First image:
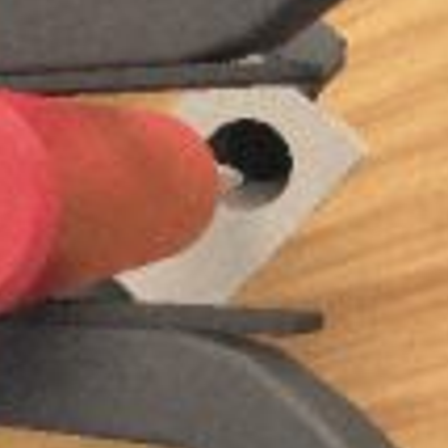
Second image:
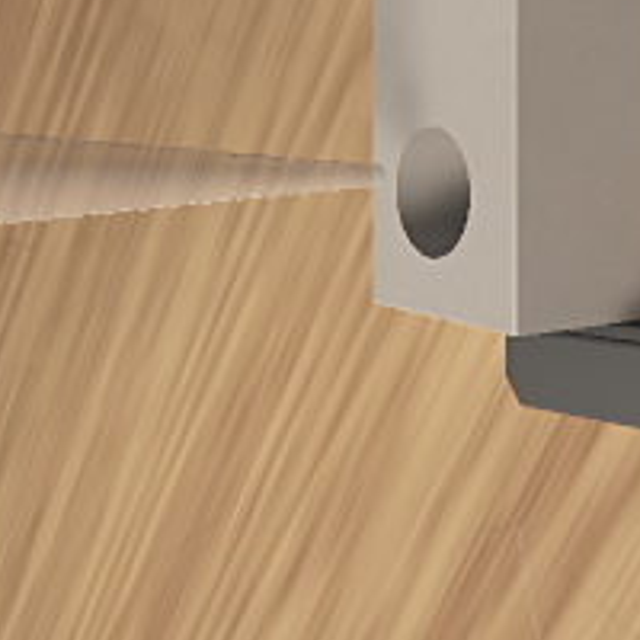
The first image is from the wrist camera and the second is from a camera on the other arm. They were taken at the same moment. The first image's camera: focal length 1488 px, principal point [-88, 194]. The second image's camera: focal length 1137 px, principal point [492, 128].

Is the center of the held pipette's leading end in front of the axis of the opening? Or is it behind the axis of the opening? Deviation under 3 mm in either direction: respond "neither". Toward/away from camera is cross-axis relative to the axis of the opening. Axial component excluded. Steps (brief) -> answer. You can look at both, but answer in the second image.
Leading end at [379, 175], opening at [431, 192]
Gap along the axis ≈ 5.1 mm
Pushed straight in, it lands at [430, 173]
Its miss has a component of 0.8 px away from the viewer
Scale that way ≈ 6.57 px/mm
Offset = 0.8 / 6.57 = 0.1 mm
Final answer: neither
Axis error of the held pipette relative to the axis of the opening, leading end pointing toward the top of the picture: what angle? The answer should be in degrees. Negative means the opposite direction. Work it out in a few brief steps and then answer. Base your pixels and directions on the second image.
Leading end at [379, 175]
20 mm back along its center line: [151, 177]
If it were straight, that would be at [139, 182]
The difference has a component of 4.7 px toward the top of the picture
At about 14.09 px/mm, that's 4.7 / 14.09 = 0.3 mm
Its back end leans asin(0.3 / 20) = 1° that way, so its leading end points toward the bottom of the picture
Final answer: -1
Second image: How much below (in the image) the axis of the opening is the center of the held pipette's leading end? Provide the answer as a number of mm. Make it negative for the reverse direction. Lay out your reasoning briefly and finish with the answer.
Leading end at [379, 175], opening at [431, 192]
Gap along the axis ≈ 5.1 mm
Pushed straight in, it lands at [430, 173]
Its miss has a component of 18.1 px toward the top of the picture
Scale that way ≈ 11.79 px/mm
Offset = 18.1 / 11.79 = 1.5 mm
Final answer: -1.5
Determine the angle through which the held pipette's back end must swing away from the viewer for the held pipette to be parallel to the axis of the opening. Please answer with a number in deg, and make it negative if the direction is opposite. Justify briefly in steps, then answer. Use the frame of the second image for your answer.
Leading end at [379, 175]
20 mm back along its center line: [151, 177]
If it were straight, that would be at [139, 182]
The difference has a component of 10.6 px toward the viewer
At about 5.04 px/mm, that's 10.6 / 5.04 = 2.1 mm
Its back end leans asin(2.1 / 20) = 6° that way, so its leading end points away from the viewer
Final answer: 6
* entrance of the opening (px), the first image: [245, 164]
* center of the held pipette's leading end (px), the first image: [235, 178]
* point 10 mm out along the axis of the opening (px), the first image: [240, 169]
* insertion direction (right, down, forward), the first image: [0.28, -0.08, 0.96]
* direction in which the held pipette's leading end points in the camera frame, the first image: [0.36, -0.02, 0.93]
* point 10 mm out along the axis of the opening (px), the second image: [327, 196]
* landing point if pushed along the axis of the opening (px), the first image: [238, 175]
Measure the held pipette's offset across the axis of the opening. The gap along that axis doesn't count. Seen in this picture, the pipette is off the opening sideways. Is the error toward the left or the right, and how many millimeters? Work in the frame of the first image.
Toward the left, 0.8 mm
